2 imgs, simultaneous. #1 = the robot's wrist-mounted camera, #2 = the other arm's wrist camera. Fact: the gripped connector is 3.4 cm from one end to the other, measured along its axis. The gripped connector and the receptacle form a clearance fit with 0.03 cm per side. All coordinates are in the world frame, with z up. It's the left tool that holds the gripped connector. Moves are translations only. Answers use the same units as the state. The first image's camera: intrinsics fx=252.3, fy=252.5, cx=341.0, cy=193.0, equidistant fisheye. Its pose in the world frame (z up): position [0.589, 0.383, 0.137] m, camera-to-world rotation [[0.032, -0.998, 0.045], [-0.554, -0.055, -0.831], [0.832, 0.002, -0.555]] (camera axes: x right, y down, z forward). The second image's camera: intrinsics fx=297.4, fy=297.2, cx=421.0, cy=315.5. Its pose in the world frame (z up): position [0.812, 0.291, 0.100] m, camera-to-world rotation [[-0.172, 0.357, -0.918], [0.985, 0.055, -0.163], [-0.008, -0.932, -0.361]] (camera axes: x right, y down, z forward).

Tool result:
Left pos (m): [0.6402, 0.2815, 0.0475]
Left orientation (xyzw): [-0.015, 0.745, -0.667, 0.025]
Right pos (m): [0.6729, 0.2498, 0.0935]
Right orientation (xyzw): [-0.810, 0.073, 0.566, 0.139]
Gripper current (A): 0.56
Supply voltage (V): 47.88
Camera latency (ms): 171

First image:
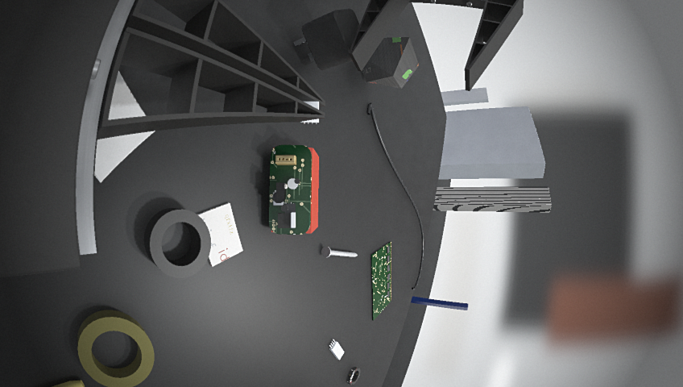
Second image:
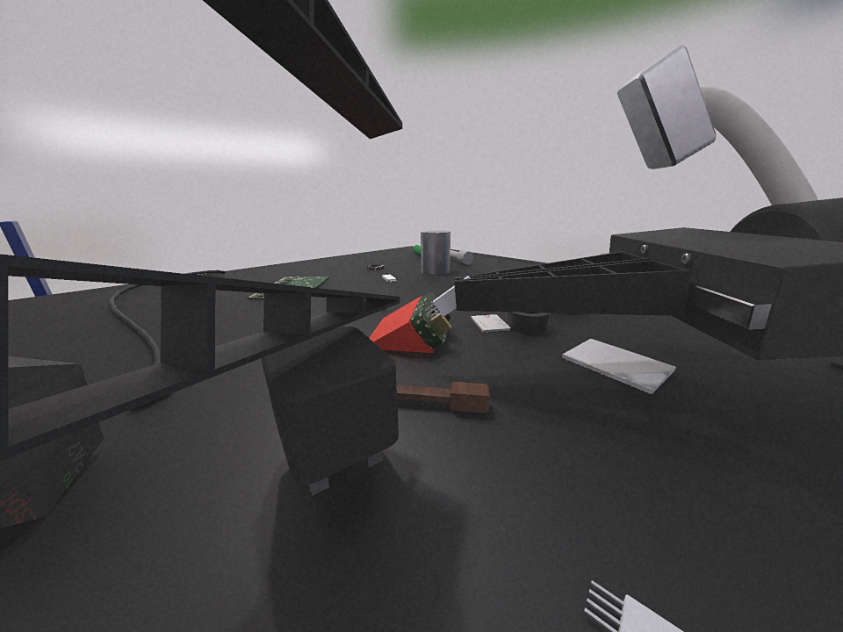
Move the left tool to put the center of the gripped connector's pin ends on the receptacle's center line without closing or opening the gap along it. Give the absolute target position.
[0.6161, 0.2902, 0.0354]
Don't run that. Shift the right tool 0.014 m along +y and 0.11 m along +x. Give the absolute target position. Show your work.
Now at [0.6729, 0.2498, 0.0935]
Move by [0.1100, 0.0140, 0.0000]
x: 0.6729 + 0.1100 = 0.7829
y: 0.2498 + 0.0140 = 0.2638
z: 0.0935 + 0.0000 = 0.0935
Answer: [0.7829, 0.2638, 0.0935]
